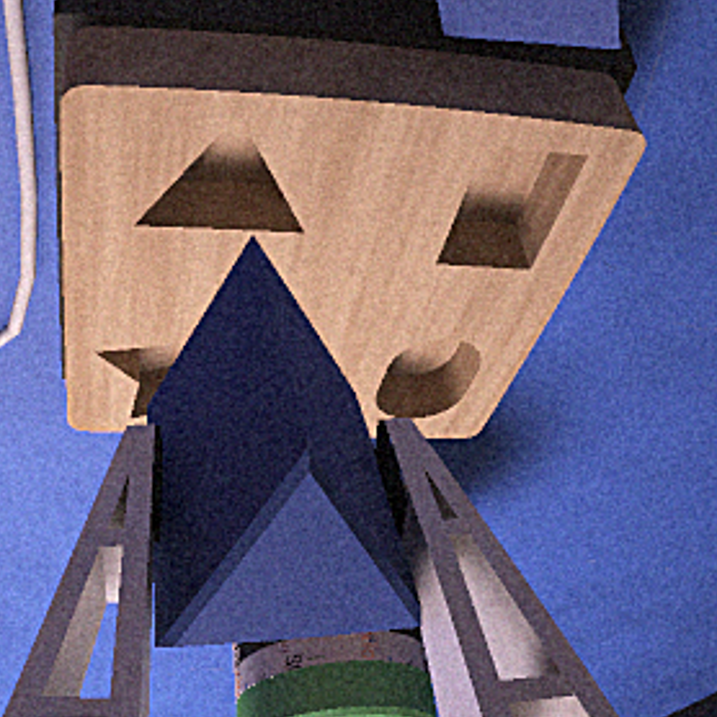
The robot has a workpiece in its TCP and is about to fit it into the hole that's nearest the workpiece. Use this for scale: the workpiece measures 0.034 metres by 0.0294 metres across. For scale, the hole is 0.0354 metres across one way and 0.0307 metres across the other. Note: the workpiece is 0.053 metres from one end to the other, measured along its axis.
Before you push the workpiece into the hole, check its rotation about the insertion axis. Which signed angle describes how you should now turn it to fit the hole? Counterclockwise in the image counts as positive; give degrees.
-6°
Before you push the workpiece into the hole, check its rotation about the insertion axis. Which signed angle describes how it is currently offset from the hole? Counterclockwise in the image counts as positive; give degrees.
+6°
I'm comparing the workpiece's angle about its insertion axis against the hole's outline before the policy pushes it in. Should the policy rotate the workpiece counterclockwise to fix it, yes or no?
No.
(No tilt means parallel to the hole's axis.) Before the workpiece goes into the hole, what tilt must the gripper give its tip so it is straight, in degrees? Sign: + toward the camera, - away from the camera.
+22°
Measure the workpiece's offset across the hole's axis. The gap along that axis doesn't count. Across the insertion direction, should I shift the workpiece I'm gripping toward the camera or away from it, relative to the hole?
I should shift it away from the camera.
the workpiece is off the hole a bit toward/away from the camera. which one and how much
toward, 12.2 mm
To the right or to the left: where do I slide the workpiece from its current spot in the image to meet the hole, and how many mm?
To the left, 2.5 mm
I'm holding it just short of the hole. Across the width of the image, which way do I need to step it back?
To the left.
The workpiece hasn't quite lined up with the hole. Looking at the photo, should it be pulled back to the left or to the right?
It should be pulled back to the left.
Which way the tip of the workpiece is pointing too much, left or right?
It points too much to the left.
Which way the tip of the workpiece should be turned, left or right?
It should be turned to the right.
